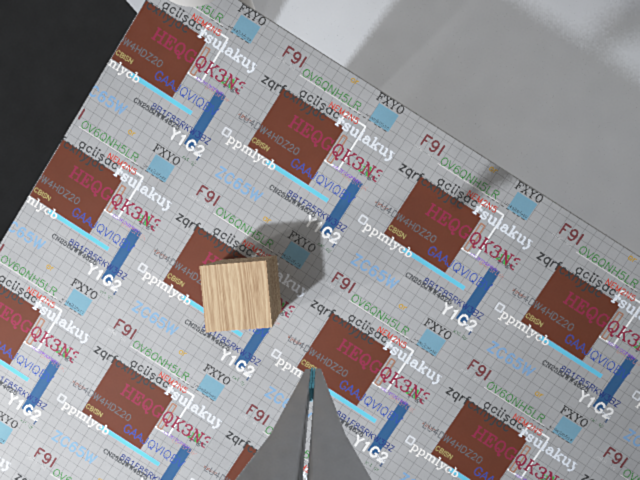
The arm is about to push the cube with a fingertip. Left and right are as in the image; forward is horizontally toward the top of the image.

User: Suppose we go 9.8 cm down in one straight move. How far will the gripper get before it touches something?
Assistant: All the way
